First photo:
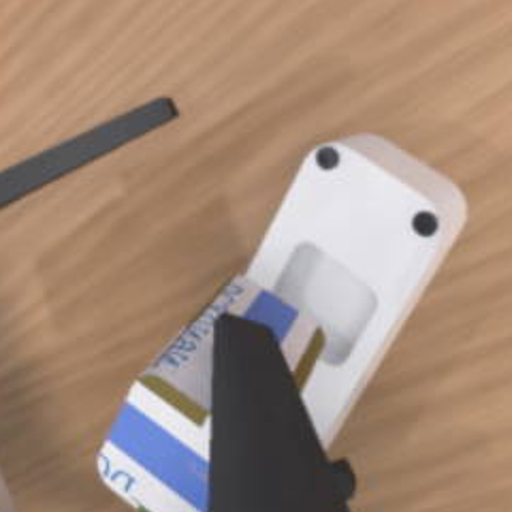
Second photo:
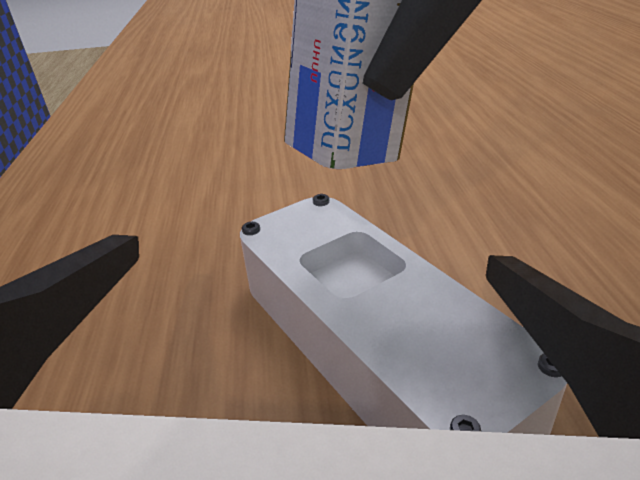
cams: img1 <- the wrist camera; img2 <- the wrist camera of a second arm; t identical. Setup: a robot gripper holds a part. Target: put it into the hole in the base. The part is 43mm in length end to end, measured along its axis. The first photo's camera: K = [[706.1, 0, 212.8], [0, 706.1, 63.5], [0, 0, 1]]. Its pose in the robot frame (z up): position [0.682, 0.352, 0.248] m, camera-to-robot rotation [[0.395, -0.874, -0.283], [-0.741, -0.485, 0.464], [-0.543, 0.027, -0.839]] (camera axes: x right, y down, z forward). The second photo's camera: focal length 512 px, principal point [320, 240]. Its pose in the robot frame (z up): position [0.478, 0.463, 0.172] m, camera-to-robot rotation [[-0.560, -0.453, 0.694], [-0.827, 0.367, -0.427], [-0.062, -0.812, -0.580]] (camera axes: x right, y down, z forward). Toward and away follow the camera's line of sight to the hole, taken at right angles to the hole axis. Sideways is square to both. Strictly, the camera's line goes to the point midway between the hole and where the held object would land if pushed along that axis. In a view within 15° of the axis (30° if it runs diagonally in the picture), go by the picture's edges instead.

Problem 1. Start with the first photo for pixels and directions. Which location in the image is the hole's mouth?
[319, 303]
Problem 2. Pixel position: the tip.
[257, 343]
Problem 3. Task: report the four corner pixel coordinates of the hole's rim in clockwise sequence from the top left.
[301, 234], [384, 296], [338, 374], [261, 309]
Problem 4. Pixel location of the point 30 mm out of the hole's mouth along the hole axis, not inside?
[266, 342]
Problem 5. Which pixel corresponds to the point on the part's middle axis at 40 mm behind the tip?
[183, 454]
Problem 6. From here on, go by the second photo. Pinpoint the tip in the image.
[341, 149]
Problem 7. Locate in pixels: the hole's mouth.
[351, 262]
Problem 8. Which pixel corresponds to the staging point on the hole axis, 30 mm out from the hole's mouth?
[349, 178]
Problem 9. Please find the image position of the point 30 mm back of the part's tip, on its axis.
[356, 34]
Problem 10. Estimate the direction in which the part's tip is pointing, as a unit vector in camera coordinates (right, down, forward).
[-0.11, 0.87, 0.48]
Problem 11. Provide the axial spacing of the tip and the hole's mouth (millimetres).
37.6 mm
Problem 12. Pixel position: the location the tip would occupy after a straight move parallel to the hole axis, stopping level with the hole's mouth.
[345, 256]
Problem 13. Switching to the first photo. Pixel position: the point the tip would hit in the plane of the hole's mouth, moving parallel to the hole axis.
[325, 293]
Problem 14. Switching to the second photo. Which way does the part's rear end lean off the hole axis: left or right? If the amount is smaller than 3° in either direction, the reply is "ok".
right
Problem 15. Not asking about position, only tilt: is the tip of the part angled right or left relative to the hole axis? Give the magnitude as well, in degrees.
left, 9°
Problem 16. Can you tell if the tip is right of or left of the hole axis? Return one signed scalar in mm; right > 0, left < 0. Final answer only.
-1.9
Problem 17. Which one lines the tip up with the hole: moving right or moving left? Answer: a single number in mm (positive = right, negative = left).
1.9
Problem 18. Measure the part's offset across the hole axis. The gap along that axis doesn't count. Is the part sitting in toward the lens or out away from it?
out
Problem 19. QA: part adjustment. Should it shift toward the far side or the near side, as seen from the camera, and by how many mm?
Near side, 2.8 mm
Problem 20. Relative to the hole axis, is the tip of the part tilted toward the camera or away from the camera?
toward
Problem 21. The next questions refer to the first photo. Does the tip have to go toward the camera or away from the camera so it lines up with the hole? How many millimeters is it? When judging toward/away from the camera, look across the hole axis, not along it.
away, 3.2 mm
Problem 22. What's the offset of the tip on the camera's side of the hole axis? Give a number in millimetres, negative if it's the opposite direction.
3.2
